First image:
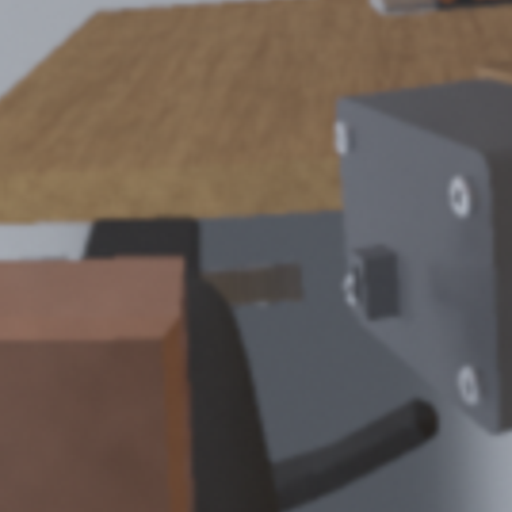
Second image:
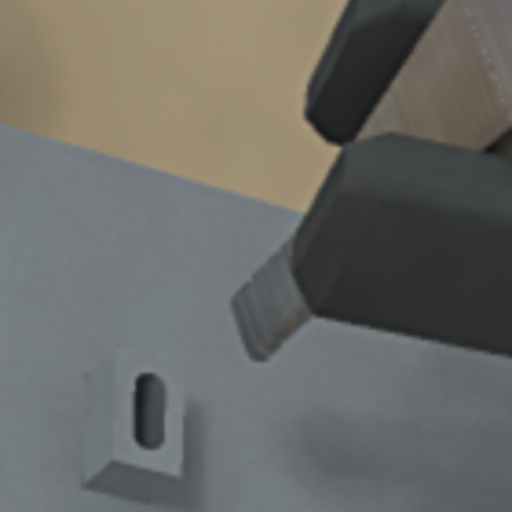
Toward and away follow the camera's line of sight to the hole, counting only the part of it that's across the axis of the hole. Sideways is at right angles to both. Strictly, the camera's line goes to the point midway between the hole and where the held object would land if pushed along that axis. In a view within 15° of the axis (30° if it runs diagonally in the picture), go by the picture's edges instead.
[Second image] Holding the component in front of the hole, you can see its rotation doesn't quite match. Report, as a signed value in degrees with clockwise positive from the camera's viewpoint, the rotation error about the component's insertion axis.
-18.8 degrees
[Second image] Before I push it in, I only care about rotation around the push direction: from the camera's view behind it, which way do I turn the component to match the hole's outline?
Clockwise
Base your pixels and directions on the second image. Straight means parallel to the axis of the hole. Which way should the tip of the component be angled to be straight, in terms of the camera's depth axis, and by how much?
Away from the camera, 3.8°
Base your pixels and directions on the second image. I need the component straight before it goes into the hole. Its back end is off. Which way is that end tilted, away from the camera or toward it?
Away from the camera.
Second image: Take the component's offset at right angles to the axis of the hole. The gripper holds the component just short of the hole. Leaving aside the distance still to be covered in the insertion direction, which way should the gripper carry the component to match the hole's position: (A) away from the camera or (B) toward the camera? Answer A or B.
B
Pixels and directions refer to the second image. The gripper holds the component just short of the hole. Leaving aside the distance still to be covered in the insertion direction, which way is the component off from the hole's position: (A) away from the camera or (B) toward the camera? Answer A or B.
A
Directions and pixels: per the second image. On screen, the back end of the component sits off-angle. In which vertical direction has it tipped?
Up
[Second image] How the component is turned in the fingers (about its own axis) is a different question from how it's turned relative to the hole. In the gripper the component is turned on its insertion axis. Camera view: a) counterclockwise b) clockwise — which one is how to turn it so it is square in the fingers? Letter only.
b
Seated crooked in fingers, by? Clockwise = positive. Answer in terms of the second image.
-23.6°
